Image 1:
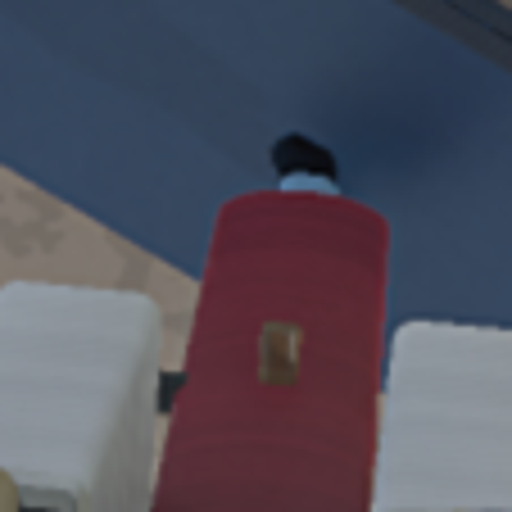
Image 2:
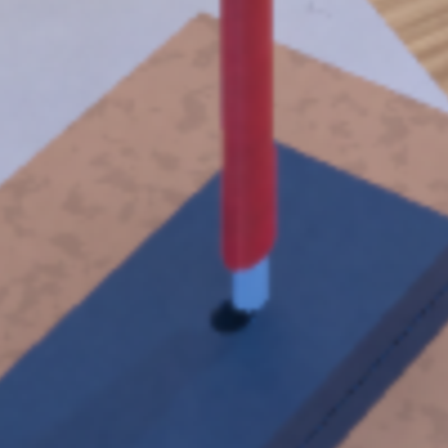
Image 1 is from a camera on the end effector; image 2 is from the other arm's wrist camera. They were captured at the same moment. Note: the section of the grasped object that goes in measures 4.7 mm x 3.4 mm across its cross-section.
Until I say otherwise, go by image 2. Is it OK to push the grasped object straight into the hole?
Not yet. Swing the grasped object's tail end 14° towards the camera, pivoting on its leading end. Roll it 22° clockwise, as seen from its tail end. Shift the grasped object 2 mm left and 1 mm towards the camera. Then guide it straight in.
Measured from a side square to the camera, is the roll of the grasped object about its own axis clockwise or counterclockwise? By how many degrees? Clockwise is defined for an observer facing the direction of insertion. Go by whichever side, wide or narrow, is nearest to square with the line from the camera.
Unclear from this view: somewhere between 36° clockwise and 2° clockwise. I'd look again from closer, or from another side.
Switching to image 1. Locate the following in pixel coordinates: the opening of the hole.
[303, 164]
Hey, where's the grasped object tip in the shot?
[307, 196]
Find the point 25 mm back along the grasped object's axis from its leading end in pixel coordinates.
[292, 301]
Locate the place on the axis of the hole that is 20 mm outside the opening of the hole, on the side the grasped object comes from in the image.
[221, 249]
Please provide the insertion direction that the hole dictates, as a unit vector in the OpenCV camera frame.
[0.19, -0.42, 0.89]
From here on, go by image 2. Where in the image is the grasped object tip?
[249, 299]
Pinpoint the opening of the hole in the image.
[231, 315]
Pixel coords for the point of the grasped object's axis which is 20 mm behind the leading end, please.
[247, 131]
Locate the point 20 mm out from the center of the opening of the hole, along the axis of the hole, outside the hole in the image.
[229, 174]
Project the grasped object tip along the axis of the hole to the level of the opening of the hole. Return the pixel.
[250, 311]
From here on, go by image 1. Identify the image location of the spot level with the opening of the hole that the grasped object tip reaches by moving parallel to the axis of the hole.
[314, 188]
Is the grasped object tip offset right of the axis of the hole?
Yes
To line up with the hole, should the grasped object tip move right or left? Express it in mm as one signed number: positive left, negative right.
1
